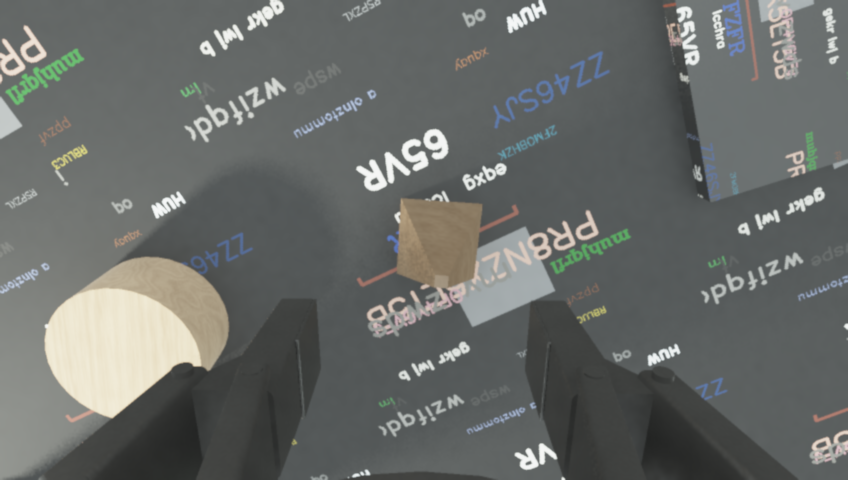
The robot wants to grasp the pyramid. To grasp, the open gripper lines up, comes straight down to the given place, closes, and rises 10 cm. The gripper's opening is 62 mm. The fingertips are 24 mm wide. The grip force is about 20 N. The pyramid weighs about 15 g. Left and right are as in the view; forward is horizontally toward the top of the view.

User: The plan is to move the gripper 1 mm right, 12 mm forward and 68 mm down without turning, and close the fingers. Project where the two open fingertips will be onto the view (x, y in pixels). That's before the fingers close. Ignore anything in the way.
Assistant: [351, 225] and [503, 226]

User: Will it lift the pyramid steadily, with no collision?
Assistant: Yes.

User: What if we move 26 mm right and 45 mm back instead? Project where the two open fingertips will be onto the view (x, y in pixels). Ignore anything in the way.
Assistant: [406, 455] and [597, 457]

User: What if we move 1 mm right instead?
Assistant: [321, 334] and [530, 336]
